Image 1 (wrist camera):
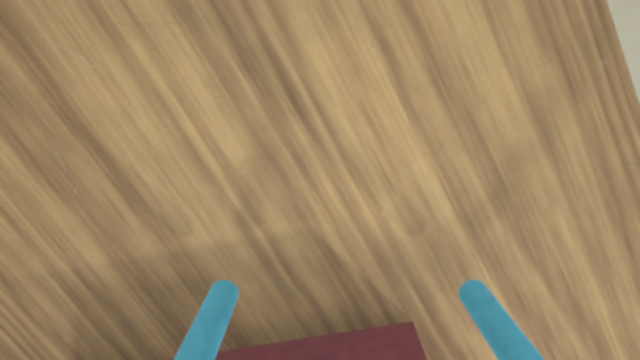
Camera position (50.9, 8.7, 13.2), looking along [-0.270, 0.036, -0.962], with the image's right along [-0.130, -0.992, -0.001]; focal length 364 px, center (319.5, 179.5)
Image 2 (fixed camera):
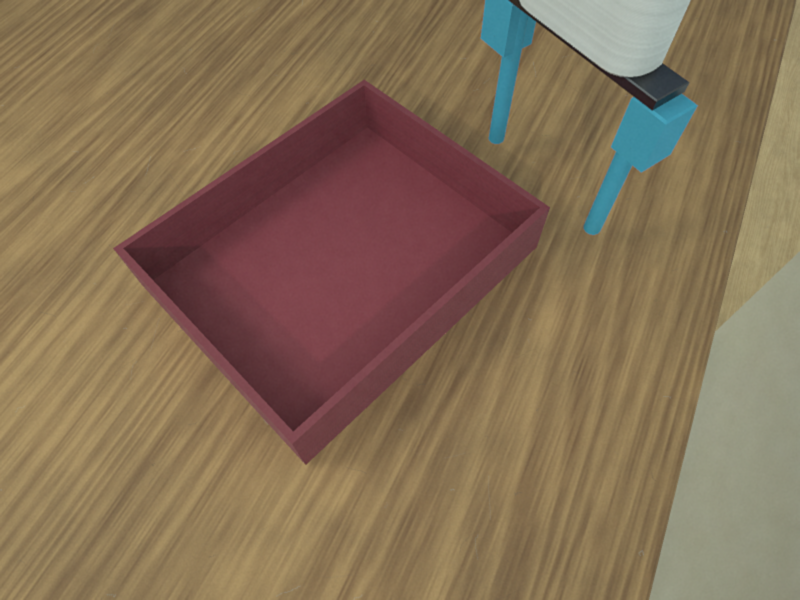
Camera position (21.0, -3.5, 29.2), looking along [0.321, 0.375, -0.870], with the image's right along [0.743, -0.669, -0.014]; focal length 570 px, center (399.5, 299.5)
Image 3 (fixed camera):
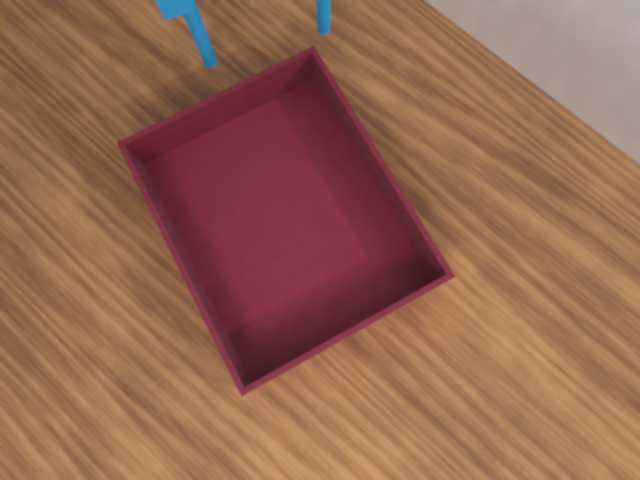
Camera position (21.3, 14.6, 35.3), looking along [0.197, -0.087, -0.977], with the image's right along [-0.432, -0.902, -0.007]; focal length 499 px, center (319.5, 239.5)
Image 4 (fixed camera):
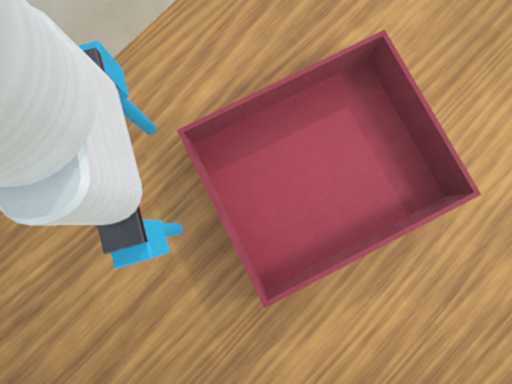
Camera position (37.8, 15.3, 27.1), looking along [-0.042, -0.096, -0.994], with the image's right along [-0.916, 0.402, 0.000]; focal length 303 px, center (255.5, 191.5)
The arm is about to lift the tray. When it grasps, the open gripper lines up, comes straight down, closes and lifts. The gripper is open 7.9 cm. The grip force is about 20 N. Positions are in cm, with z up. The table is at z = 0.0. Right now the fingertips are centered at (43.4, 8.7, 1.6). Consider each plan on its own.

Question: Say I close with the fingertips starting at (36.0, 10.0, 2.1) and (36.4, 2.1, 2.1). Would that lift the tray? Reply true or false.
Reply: true

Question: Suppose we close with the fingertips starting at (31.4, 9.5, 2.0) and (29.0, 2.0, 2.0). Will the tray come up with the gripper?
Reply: No

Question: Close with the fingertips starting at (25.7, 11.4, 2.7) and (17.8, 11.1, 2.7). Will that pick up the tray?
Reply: Yes.

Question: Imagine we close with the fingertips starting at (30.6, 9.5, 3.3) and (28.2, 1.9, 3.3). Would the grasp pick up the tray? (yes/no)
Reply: no

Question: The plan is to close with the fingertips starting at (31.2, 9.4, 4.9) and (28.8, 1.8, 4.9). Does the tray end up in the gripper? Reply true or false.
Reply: false

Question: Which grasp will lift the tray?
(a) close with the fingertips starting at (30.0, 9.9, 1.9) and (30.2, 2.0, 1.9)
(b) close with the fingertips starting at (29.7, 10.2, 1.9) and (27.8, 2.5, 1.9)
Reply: (a)

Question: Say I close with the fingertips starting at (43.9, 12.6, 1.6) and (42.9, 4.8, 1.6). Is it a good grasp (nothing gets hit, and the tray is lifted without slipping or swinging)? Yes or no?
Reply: No

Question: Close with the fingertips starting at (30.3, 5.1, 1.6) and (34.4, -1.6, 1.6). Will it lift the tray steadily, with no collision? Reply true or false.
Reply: false

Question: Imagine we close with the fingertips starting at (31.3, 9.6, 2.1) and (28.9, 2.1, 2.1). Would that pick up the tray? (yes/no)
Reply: no

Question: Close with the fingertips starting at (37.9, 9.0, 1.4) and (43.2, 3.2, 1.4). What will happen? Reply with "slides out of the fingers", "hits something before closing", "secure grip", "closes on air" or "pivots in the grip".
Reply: secure grip

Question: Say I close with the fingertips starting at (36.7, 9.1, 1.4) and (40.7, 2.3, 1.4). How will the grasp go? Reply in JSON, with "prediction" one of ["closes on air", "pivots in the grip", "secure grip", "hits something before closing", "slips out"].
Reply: {"prediction": "pivots in the grip"}

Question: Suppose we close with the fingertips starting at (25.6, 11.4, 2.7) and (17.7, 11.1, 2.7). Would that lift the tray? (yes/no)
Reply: yes
